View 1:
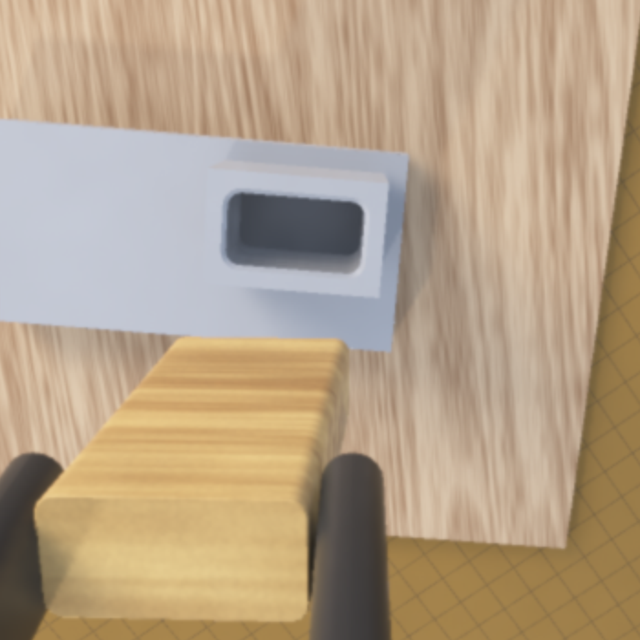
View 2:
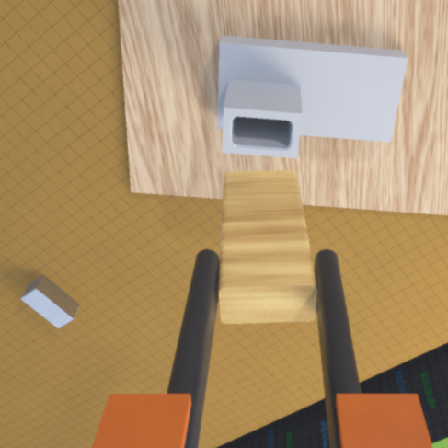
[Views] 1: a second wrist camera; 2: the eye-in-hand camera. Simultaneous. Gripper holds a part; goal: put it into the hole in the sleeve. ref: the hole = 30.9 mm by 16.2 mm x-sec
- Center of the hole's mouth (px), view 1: (294, 234)
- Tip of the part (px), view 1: (261, 379)
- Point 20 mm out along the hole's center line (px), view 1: (290, 244)
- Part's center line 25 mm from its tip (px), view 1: (239, 424)
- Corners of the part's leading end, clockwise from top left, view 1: (172, 336), (349, 338), (349, 422), (177, 419)
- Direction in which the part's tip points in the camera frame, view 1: [0.04, -0.33, 0.94]
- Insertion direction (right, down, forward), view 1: [-0.01, -0.30, 0.95]
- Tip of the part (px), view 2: (260, 186)
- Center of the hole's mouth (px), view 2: (261, 133)
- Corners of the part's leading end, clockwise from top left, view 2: (223, 171), (297, 169), (296, 201), (225, 202)
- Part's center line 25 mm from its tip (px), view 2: (262, 219)
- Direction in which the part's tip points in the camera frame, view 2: [-0.05, -0.54, 0.84]
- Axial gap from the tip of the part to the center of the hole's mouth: 80.3 mm
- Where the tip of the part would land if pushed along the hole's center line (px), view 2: (264, 106)
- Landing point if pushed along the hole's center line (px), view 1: (287, 301)
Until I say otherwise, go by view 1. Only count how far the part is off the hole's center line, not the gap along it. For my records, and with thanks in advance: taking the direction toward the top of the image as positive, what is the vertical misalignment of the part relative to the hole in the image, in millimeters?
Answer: -15.1 mm
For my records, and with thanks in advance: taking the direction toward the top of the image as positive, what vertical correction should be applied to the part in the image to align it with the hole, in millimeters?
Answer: +15.1 mm
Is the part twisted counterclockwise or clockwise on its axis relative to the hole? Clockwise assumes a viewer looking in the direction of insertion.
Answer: Counterclockwise
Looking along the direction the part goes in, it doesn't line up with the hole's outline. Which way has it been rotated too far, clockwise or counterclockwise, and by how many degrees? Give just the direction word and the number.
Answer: counterclockwise 5
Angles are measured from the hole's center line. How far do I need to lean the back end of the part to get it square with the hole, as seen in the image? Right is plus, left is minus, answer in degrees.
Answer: 3°
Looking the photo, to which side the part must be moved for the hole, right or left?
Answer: Right
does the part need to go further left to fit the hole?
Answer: no
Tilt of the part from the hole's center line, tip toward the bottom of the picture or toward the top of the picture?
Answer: Up
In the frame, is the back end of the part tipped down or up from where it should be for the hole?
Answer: down
